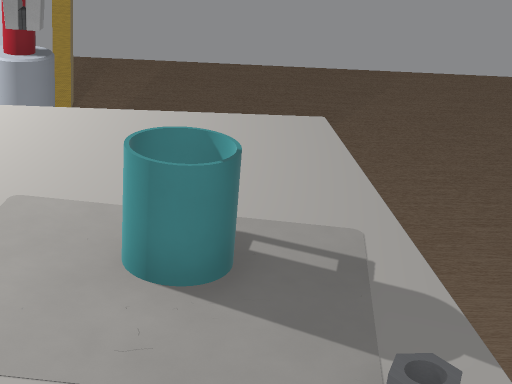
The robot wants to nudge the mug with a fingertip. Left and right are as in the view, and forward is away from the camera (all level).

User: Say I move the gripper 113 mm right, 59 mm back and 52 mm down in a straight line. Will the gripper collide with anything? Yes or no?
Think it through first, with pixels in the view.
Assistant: Path of the gripper's tip: (24, 28) to (168, 131)
Height above the table: 153 mm to 101 mm
Nothing is in the way.
Answer: No
